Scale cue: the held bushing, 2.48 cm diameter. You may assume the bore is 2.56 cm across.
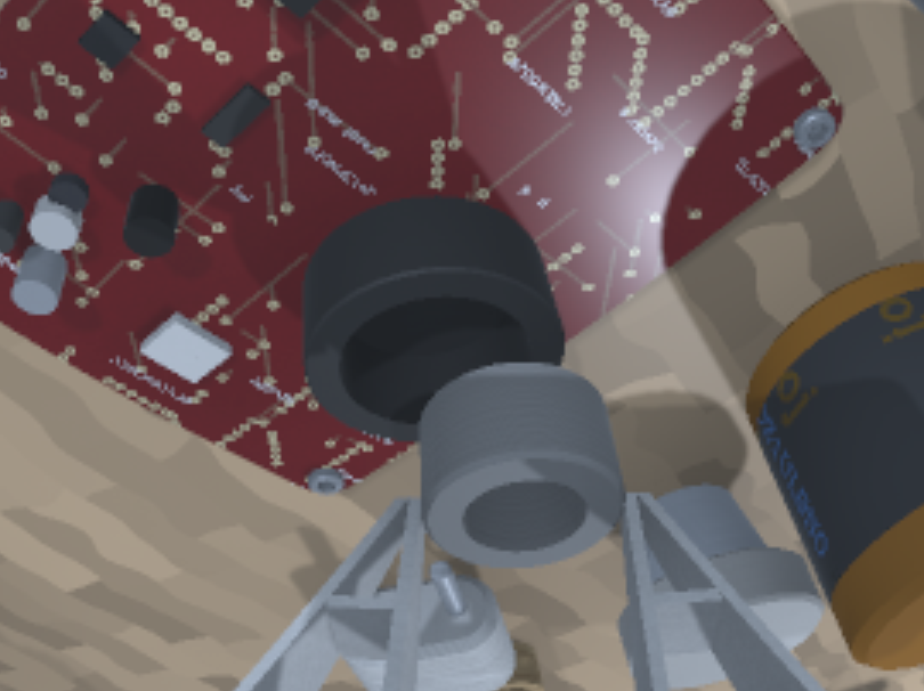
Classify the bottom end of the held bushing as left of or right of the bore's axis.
Right

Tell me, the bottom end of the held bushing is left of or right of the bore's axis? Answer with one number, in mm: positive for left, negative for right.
-8.5

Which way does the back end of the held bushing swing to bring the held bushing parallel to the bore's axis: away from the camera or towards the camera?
Away

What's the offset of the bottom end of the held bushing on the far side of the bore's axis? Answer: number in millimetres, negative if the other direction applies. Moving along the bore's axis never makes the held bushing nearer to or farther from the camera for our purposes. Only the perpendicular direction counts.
+7.0

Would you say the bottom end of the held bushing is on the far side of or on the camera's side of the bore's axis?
Far side

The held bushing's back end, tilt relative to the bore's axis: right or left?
Left

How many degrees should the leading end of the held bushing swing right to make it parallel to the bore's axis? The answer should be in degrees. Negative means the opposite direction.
-4

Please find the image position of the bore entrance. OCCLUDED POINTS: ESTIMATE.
(436, 365)

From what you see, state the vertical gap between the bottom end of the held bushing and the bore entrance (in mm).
7.3 mm

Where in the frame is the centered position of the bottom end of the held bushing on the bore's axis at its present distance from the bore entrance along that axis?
(442, 407)

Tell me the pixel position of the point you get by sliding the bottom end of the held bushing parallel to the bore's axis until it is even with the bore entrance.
(504, 386)
